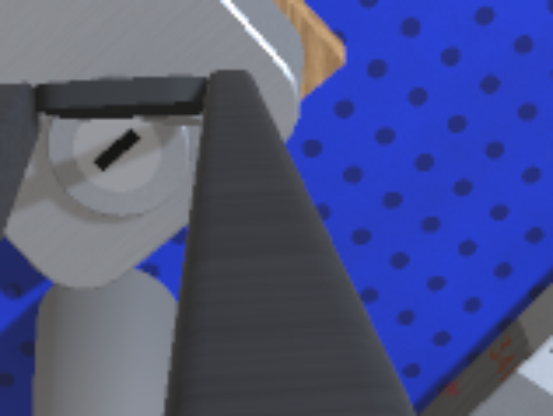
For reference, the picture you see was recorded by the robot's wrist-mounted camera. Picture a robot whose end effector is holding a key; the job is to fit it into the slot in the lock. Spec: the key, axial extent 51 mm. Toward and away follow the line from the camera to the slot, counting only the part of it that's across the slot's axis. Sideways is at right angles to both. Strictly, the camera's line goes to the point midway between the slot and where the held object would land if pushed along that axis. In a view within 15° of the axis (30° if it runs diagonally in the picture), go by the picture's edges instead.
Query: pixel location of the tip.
(185, 119)

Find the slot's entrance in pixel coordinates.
(116, 149)

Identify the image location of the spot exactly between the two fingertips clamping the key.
(123, 101)

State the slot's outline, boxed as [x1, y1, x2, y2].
[92, 127, 141, 171]

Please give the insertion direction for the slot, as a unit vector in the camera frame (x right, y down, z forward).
[0.00, -0.22, 0.97]

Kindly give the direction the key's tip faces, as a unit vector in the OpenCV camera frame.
[0.05, 0.12, 0.99]

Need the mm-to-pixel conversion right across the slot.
6.2

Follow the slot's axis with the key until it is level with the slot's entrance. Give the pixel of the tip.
(186, 116)

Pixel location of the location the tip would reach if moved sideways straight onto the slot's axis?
(115, 153)

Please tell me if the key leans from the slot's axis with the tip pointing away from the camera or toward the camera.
away

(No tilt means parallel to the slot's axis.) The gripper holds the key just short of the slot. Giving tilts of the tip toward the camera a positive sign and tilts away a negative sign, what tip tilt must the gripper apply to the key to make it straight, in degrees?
+16°

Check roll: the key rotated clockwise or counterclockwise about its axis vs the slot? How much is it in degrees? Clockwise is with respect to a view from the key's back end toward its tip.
clockwise, 37°

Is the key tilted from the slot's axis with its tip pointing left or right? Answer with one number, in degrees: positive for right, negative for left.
12

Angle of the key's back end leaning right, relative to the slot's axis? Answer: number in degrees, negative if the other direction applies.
-12

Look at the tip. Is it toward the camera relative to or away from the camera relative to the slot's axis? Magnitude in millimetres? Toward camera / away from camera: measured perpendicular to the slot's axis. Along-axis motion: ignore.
toward, 10 mm

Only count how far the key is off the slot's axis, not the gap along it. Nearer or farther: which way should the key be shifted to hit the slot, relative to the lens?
Farther
